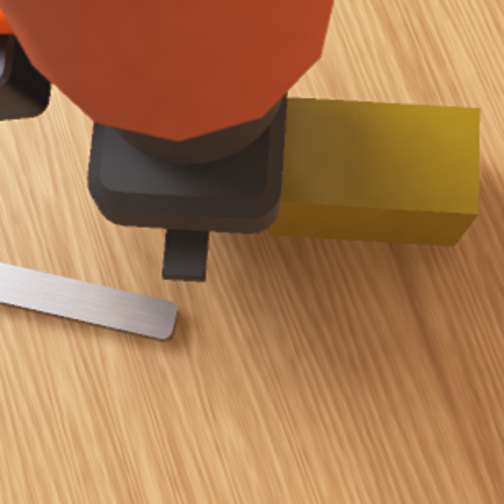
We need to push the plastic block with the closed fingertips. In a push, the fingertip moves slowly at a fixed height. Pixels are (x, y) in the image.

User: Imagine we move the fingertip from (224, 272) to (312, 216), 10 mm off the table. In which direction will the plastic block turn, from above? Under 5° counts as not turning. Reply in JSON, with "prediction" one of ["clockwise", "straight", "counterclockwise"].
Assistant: {"prediction": "clockwise"}
